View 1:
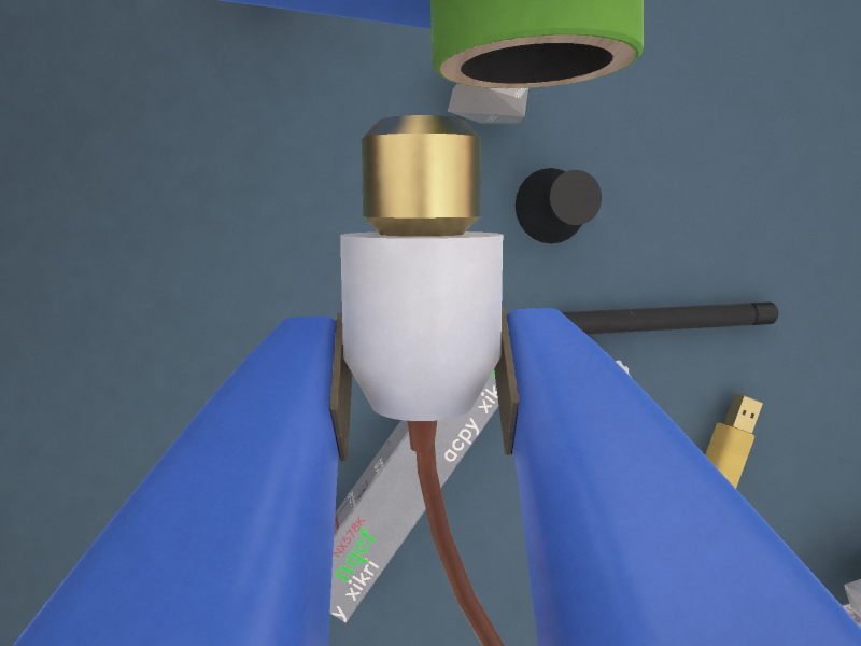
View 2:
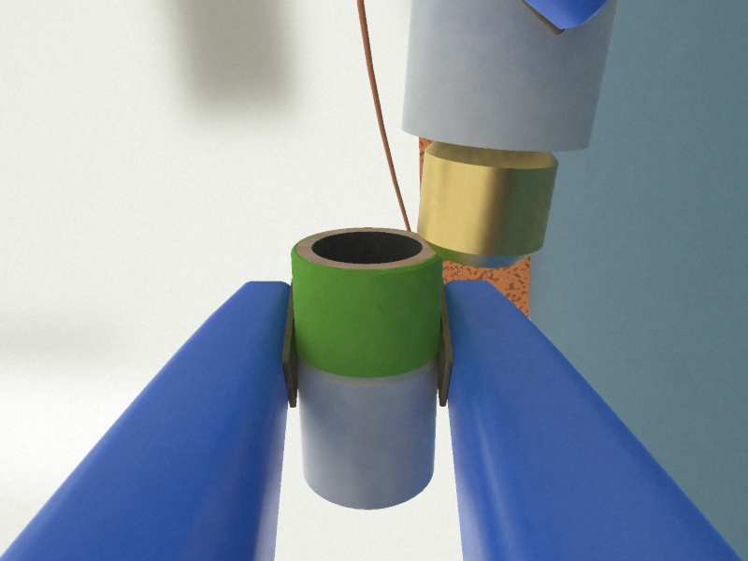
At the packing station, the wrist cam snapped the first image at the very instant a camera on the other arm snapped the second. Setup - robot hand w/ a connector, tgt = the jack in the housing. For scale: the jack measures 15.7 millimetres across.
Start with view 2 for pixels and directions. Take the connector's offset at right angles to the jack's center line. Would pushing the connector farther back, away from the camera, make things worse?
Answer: No
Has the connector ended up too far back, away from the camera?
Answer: No
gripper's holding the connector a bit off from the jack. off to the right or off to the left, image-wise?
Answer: to the right
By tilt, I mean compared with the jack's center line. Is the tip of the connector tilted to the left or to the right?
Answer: The tip is tilted to the left.
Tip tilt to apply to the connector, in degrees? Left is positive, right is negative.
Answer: -4°
